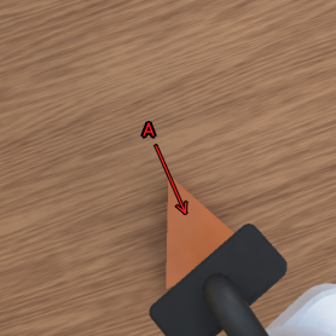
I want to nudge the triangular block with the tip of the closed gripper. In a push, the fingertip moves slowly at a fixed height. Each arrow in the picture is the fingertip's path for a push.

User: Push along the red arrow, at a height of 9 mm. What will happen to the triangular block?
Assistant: It slides along with almost no turn.

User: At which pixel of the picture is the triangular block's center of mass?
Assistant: [195, 237]

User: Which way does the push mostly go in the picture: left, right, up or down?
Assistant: down

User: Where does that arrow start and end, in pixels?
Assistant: From [155, 145] to [185, 213]
